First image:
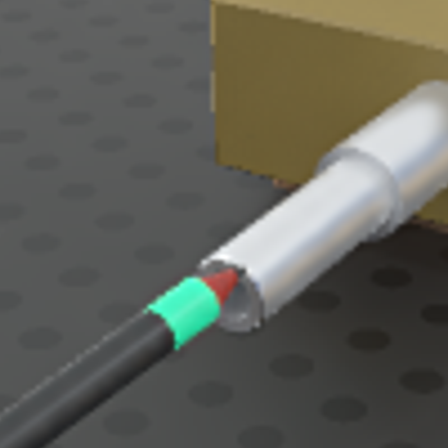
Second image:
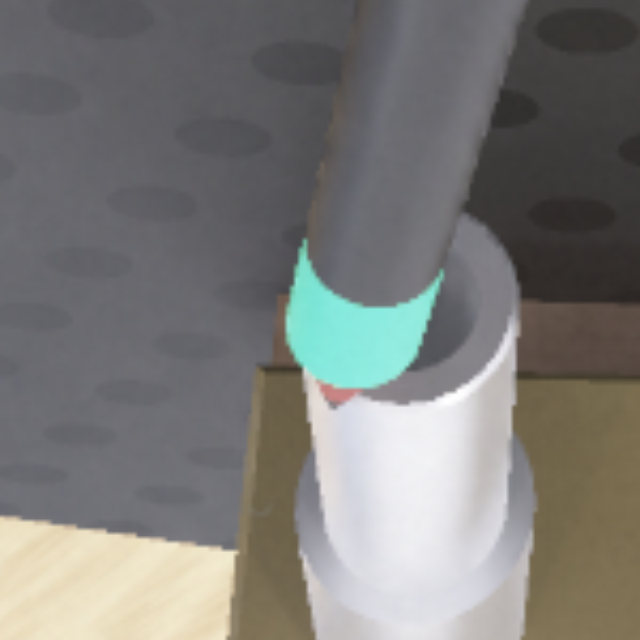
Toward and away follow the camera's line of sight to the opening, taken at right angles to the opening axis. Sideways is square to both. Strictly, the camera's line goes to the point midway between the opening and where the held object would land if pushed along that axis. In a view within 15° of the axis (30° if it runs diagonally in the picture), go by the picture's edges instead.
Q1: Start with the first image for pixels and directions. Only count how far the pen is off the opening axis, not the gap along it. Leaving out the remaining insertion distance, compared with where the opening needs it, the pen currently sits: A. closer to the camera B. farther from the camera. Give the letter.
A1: A

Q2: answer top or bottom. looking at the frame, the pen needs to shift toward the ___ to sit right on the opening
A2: bottom

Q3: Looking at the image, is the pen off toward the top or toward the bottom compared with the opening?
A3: It's off toward the top of the image.

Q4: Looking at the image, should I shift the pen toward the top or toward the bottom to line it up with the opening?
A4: Shift it toward the bottom of the image.

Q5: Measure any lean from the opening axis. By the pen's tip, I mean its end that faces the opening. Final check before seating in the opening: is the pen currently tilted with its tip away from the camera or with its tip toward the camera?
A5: It is tilted with its tip 10° toward the camera.

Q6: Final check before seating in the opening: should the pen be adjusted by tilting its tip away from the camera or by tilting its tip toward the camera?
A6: It should be adjusted by tilting its tip 10° away from the camera.
